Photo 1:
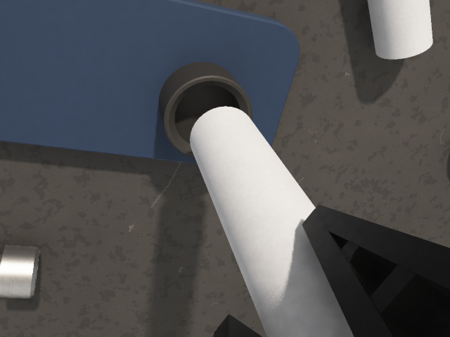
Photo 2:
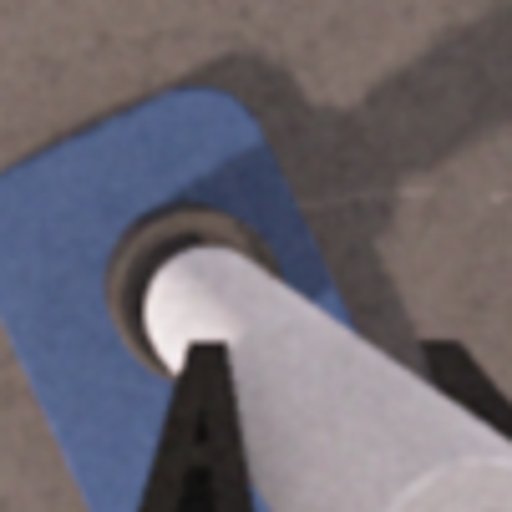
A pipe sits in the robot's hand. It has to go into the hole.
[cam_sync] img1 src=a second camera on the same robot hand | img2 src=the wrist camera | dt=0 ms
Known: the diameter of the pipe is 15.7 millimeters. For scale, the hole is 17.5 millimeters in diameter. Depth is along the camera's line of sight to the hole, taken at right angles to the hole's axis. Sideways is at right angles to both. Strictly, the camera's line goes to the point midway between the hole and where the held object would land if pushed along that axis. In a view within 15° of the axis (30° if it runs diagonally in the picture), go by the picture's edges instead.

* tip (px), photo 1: (222, 137)
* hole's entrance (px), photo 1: (209, 119)
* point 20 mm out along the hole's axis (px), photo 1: (227, 155)
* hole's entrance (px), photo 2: (200, 297)
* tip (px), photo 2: (209, 310)
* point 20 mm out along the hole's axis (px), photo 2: (227, 324)
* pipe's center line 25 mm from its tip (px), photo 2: (247, 349)
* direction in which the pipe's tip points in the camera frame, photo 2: [-0.09, 0.07, 0.99]
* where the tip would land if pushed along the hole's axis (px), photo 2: (194, 295)
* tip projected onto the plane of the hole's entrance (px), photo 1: (212, 118)
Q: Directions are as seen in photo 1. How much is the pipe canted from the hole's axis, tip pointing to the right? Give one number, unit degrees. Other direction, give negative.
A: 0
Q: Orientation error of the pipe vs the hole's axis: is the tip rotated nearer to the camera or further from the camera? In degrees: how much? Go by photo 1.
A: 0°
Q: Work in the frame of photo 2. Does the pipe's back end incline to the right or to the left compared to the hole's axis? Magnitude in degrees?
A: 0°
